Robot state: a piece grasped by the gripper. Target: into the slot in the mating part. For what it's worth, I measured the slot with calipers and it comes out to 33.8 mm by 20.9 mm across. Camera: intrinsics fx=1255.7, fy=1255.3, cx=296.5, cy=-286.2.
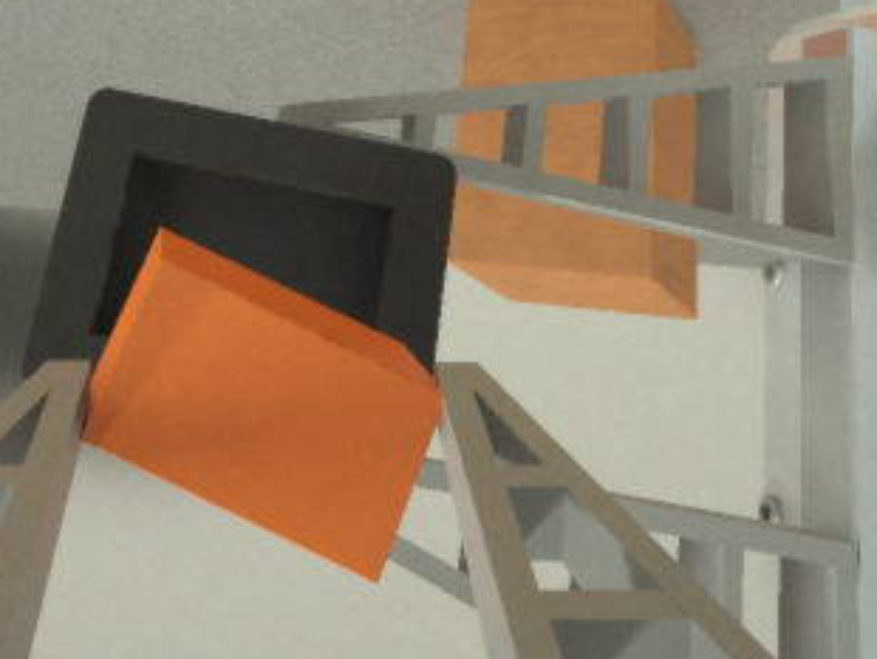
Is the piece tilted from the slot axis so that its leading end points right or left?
Left
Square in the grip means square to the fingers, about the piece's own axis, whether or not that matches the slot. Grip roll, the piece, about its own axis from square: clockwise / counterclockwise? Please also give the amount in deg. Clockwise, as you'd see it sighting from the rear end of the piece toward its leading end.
Clockwise, 24.2 degrees
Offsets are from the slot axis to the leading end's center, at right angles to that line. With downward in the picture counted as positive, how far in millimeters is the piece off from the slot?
+9.7 mm
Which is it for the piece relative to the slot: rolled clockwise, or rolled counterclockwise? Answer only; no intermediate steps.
Clockwise
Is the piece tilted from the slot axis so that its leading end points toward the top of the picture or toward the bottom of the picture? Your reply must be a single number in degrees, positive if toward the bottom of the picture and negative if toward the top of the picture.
-9.8
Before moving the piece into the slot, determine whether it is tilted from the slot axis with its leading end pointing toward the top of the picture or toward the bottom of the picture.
Up
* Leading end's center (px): [249, 361]
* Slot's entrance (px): [248, 267]
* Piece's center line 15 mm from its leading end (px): [259, 395]
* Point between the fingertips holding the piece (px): [262, 383]
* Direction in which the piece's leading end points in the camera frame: [-0.10, 0.27, 0.96]
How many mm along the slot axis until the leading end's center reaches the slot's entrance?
Hard to tell when looking along the axis: roughly 8 to 25 mm. A side view would help.
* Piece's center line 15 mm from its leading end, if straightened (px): [253, 365]
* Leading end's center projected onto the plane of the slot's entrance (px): [246, 357]
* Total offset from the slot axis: 9.7 mm
